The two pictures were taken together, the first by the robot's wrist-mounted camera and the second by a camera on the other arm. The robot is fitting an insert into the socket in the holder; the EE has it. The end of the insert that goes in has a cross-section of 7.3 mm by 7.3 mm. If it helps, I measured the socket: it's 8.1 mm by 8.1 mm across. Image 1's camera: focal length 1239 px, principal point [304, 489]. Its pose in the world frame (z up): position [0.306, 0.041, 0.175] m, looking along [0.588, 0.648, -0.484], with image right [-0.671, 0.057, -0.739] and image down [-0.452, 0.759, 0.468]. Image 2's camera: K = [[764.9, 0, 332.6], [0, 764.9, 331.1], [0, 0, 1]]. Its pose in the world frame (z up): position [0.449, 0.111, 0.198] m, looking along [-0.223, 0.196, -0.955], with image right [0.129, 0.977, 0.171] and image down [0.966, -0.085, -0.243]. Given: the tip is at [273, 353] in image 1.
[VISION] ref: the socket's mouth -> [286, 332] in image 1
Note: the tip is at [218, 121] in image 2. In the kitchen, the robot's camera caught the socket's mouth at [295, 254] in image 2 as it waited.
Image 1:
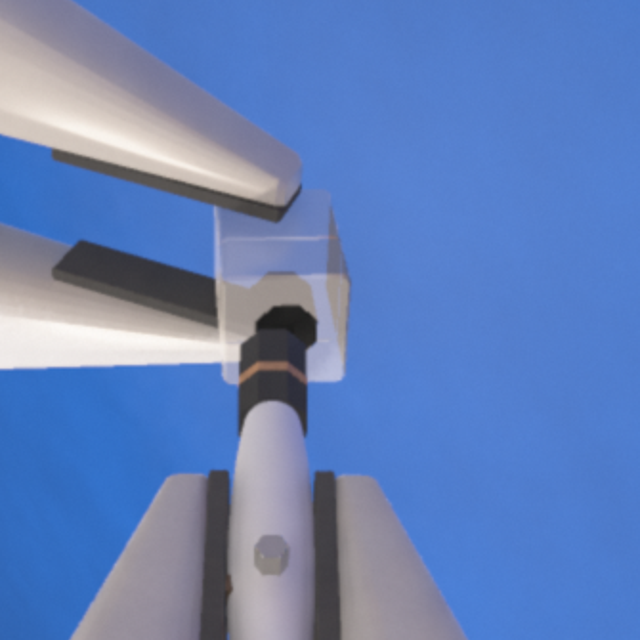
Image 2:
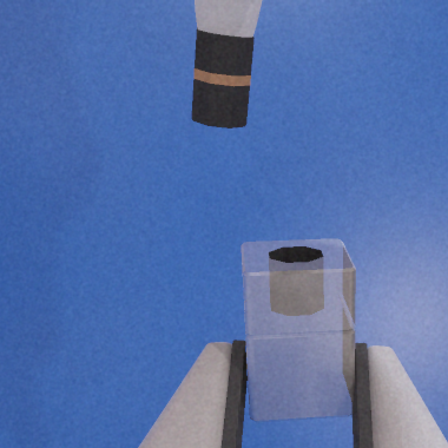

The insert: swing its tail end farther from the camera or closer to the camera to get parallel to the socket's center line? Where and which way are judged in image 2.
farther
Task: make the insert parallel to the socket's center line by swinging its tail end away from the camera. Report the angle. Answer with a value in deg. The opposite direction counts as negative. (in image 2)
4
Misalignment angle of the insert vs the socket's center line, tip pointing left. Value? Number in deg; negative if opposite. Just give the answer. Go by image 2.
8
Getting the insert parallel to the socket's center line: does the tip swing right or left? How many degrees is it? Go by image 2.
8 degrees right
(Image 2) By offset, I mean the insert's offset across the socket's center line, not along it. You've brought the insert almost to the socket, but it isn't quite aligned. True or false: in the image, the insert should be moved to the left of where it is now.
False
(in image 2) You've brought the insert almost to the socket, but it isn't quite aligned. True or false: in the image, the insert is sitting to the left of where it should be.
True
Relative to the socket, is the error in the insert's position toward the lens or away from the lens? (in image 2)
Toward the lens
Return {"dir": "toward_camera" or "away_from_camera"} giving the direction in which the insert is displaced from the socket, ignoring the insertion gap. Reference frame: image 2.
{"dir": "toward_camera"}
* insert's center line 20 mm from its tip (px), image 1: [272, 486]
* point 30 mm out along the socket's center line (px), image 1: [309, 479]
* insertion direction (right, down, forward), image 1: [-0.10, -0.64, 0.76]
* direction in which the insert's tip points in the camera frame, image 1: [-0.01, -0.74, 0.67]
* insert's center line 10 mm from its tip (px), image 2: [224, 43]
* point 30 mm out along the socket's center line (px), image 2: [291, 42]
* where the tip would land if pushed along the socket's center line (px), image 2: [227, 263]
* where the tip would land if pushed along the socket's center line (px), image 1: [260, 262]
